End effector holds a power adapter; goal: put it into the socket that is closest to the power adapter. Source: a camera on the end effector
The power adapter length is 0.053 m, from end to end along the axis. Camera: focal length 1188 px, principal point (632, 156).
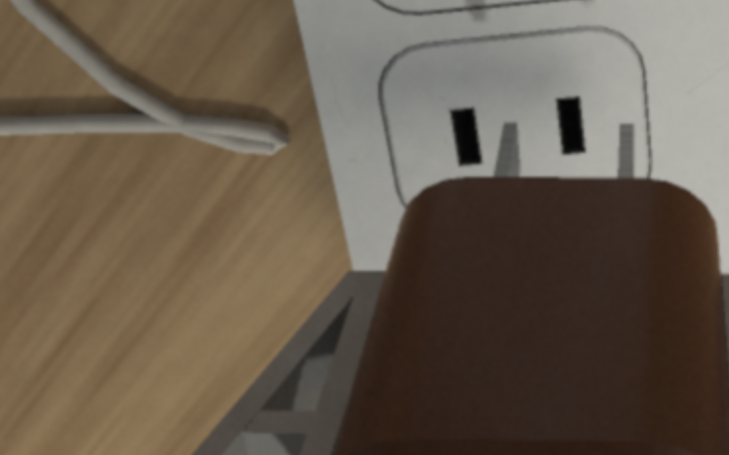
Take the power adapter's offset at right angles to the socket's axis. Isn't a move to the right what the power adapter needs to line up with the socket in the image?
No
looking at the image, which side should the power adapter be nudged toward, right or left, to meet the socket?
left
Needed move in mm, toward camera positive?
-4.0 mm
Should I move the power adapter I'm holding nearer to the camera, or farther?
I should move it farther.
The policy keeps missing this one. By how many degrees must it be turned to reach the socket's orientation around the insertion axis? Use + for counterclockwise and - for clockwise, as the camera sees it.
4°
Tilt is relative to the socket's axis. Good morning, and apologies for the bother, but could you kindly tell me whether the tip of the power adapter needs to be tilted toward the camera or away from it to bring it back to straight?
Away
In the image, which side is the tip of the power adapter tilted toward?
Right
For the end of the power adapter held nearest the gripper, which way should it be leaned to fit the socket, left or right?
right
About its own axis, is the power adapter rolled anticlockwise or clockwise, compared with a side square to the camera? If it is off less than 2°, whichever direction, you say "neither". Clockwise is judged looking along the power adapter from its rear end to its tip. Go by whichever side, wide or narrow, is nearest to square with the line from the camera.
anticlockwise
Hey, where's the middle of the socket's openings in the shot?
(518, 131)
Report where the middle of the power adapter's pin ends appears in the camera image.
(569, 145)
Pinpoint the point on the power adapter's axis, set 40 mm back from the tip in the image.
(541, 412)
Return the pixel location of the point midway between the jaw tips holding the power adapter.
(555, 298)
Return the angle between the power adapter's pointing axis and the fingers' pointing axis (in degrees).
0°
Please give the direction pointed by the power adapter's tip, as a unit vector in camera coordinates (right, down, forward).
[0.01, -0.56, 0.83]
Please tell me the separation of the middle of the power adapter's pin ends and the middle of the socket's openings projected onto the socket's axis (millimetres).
12.0 mm
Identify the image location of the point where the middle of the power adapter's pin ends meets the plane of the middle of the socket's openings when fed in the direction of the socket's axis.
(564, 98)
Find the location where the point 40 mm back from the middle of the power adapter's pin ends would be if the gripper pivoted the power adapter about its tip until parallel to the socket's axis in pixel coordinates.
(593, 372)
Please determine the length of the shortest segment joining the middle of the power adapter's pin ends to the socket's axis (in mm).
7.0 mm
